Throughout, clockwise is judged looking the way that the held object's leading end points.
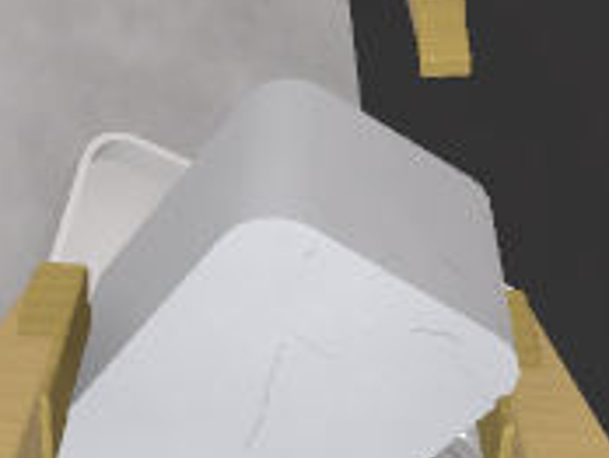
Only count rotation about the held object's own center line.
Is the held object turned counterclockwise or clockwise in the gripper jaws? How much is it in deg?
31.8° clockwise
